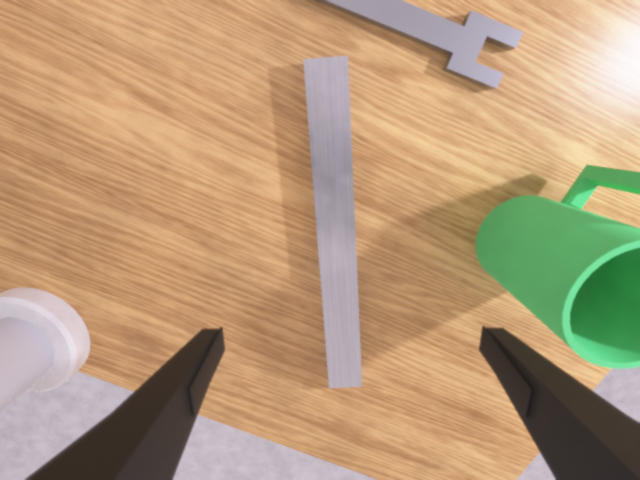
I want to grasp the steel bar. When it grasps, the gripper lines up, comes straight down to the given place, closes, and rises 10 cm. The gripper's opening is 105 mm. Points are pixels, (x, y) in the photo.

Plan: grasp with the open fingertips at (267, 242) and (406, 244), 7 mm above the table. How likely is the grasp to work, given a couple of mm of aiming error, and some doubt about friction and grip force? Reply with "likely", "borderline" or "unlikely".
likely
